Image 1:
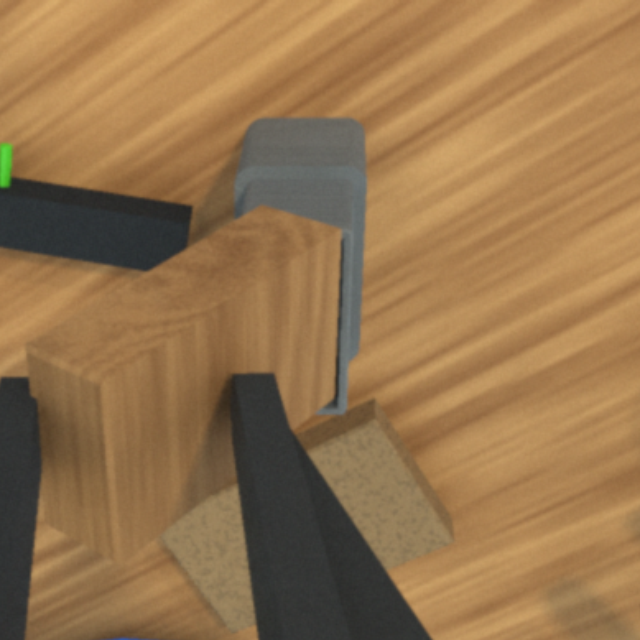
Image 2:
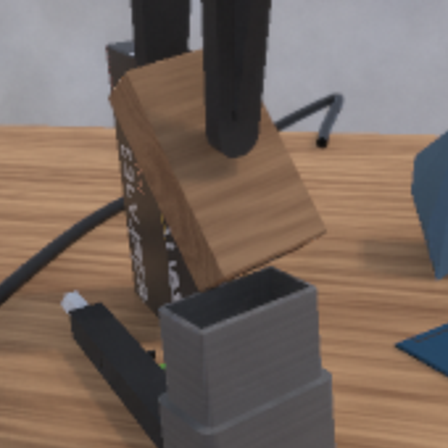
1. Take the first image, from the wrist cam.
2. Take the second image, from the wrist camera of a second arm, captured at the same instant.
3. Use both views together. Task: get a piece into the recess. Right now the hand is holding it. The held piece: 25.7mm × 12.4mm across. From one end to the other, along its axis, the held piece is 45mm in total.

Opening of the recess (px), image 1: (293, 325)
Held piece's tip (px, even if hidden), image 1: (301, 301)
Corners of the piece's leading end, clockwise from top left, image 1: (268, 208), (339, 230), (333, 391), (266, 365)
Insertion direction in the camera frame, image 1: [0.16, -0.48, 0.86]
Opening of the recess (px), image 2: (238, 296)
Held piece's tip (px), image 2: (264, 263)
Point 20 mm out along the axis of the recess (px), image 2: (230, 202)
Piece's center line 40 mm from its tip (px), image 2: (179, 88)
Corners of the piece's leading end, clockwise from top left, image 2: (204, 292), (226, 279), (324, 234), (299, 248)
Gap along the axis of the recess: 6 mm
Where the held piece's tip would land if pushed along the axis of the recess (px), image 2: (266, 288)
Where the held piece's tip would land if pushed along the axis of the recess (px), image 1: (302, 284)
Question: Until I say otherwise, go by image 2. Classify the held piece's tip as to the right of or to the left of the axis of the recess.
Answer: Right
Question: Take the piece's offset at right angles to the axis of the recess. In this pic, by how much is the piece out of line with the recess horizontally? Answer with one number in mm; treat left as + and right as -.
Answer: -6 mm
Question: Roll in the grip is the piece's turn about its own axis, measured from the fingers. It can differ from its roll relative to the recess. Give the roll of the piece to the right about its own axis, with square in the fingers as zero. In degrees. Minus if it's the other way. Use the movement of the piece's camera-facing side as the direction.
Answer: 2.9
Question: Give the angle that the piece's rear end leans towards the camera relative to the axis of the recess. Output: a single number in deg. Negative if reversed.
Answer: -26.4
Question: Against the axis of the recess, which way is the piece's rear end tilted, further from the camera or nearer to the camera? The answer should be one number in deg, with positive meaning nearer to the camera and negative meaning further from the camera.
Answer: -26.4
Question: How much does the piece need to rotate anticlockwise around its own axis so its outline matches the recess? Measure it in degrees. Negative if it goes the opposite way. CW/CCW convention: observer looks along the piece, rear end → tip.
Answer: 1.7
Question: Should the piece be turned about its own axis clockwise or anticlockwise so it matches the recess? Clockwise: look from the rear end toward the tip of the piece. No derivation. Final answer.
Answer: Anticlockwise
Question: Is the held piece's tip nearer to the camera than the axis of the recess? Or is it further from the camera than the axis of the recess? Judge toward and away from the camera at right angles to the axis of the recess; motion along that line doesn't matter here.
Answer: Further
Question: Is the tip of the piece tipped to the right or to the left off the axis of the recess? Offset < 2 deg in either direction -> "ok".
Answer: Right
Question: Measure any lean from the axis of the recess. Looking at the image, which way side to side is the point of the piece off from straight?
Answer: Right
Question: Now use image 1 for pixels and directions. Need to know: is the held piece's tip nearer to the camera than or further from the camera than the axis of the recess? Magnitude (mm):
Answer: Nearer, 6 mm
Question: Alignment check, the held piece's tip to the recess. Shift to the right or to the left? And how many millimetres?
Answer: Left, 1 mm
